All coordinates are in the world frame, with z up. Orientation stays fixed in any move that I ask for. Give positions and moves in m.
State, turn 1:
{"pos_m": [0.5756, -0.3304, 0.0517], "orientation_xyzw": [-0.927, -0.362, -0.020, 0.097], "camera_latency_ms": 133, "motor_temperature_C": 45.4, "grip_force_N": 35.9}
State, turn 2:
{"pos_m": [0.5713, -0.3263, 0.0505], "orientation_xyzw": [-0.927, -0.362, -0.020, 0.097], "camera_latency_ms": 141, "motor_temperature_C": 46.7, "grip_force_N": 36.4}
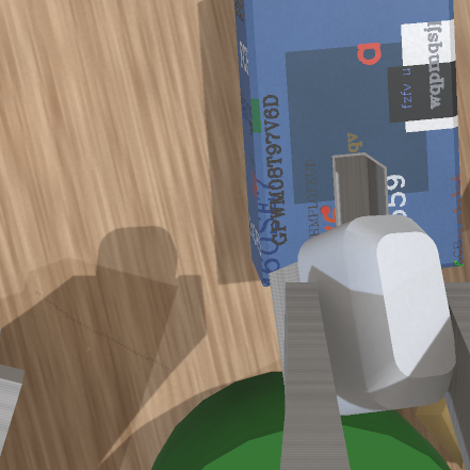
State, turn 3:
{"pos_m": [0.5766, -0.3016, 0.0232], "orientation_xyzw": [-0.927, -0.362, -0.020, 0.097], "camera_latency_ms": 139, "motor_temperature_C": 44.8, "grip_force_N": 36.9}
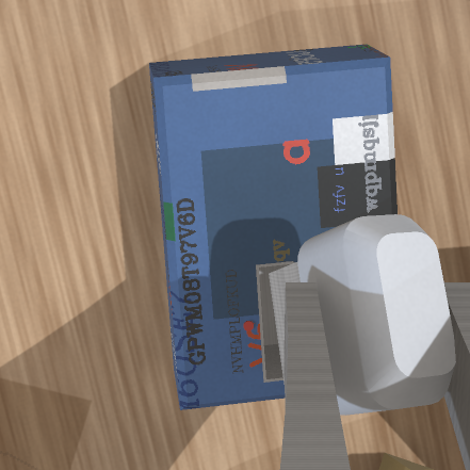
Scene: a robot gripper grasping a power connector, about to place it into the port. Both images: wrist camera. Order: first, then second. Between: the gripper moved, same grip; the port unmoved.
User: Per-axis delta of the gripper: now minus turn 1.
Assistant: [0.0010, 0.0288, -0.0285]
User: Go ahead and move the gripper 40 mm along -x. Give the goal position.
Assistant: [0.5366, -0.3016, 0.0232]
